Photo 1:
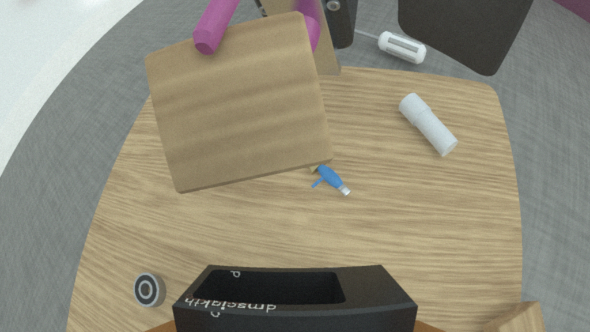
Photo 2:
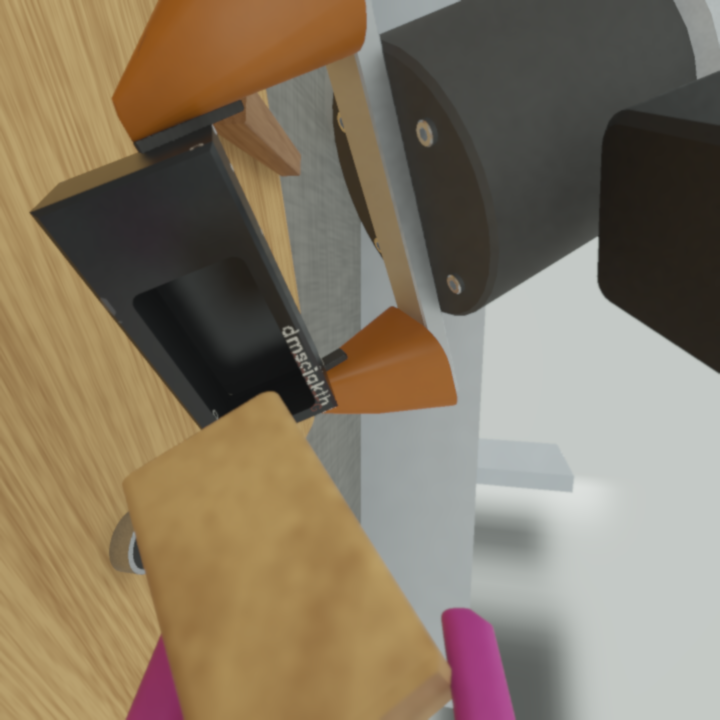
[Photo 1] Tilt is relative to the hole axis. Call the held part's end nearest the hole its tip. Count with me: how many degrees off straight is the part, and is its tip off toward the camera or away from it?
12 degrees, away from the camera.

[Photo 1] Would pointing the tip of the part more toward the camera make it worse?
No

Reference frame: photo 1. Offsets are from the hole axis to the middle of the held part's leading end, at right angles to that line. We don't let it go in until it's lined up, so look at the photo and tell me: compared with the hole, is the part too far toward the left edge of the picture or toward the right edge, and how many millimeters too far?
Toward the left edge, 3 mm

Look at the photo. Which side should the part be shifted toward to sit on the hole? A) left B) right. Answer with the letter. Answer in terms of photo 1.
B

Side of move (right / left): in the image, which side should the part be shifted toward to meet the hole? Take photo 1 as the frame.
Right

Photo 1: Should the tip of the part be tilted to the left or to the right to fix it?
The tip should be tilted to the left.

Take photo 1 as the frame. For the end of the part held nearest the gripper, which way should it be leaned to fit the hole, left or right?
right

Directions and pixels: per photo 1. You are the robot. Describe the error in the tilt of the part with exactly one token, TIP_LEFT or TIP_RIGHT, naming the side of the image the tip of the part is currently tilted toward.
TIP_RIGHT
